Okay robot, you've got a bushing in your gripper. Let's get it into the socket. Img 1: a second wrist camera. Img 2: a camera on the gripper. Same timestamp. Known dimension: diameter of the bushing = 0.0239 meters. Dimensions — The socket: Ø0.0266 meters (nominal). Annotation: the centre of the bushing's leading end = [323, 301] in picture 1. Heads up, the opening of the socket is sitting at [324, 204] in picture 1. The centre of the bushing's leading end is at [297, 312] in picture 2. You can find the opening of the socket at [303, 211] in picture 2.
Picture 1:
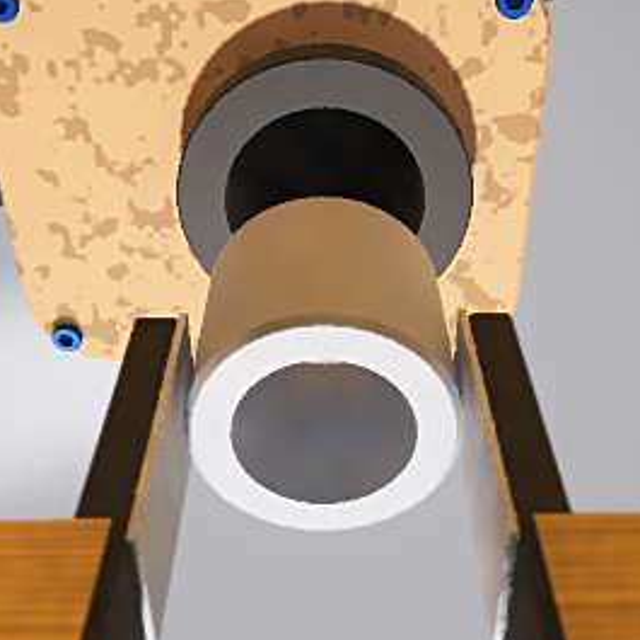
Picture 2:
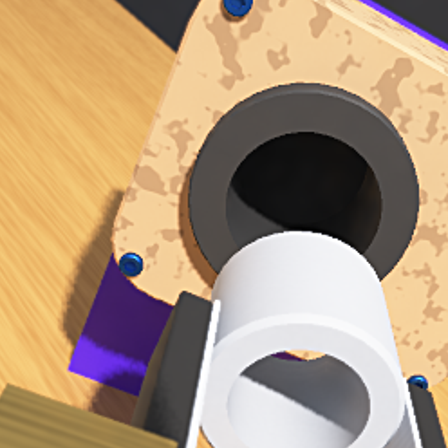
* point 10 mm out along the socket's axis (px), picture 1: [325, 241]
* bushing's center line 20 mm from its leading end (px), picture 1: [323, 426]
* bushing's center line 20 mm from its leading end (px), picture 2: [298, 402]
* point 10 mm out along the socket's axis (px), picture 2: [304, 235]
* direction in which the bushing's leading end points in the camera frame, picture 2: [0.00, -0.56, 0.83]
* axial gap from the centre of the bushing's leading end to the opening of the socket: 29.1 mm
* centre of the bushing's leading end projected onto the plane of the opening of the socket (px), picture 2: [295, 227]
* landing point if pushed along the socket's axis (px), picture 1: [323, 182]
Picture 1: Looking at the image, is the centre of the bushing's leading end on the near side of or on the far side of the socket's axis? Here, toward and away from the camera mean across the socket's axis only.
near side
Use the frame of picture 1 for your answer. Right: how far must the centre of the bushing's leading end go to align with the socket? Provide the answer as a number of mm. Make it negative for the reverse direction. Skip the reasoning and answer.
0.1
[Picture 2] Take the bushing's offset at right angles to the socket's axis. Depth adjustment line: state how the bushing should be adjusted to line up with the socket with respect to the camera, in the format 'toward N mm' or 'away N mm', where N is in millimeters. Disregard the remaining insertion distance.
toward 2.9 mm
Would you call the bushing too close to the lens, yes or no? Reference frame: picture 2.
No
